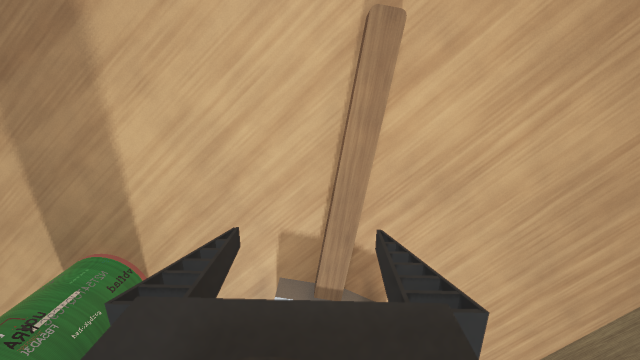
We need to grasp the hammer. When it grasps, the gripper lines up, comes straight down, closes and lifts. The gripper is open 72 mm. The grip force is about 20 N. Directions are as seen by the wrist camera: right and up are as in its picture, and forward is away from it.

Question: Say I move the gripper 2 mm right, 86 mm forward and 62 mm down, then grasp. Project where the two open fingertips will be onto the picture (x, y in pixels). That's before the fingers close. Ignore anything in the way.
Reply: (270, 292) and (358, 294)

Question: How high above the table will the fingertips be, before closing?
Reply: 15 mm

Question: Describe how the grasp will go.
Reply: It's held firmly, and lifts cleanly.
